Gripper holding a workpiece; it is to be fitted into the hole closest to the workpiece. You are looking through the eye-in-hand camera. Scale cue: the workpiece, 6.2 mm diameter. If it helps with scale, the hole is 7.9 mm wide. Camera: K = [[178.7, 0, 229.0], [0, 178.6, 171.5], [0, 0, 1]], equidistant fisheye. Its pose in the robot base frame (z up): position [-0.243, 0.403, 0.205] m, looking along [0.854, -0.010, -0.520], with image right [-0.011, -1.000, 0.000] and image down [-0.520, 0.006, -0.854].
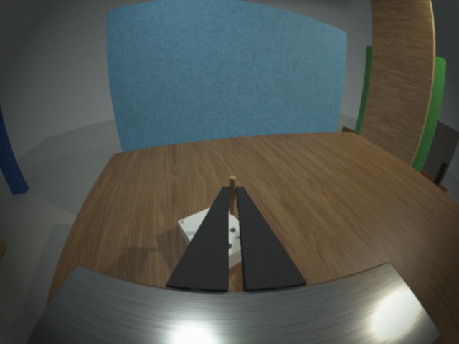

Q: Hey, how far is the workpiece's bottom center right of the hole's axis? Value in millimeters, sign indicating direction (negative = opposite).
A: -0.6
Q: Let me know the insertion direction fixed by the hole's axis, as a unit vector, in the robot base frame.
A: [0.00, 0.00, -1.00]
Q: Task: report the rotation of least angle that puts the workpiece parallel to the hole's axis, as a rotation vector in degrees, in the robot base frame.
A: [0, 0, 0]
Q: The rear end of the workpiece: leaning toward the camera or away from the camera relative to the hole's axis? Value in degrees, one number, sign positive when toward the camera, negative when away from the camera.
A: 0
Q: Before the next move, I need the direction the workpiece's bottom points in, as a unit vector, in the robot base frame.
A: [-0.01, 0.00, -1.00]
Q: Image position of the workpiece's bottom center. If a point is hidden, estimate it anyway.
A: [232, 213]
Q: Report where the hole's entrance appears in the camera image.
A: [232, 229]
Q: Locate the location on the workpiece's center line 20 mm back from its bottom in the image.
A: [232, 200]
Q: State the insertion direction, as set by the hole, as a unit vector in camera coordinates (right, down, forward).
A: [0.00, 0.85, 0.52]
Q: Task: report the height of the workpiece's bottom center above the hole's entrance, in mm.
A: 29.3
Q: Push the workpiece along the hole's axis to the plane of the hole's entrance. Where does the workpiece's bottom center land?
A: [232, 229]
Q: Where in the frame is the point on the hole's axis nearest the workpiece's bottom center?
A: [232, 213]
